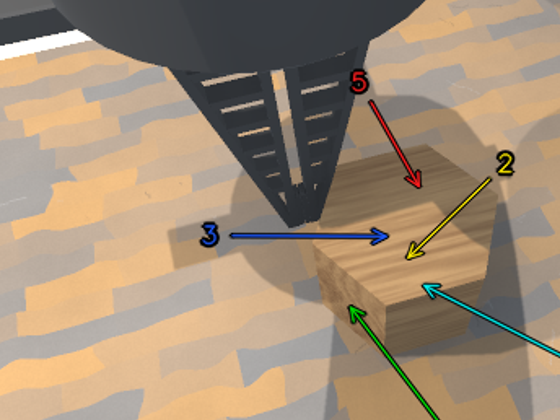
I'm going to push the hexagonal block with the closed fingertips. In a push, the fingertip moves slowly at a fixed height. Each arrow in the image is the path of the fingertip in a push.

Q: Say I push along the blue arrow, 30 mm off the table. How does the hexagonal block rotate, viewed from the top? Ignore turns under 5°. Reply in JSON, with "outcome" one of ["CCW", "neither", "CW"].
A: {"outcome": "neither"}

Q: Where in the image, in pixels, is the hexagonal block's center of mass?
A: (404, 253)

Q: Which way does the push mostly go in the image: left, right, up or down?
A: right
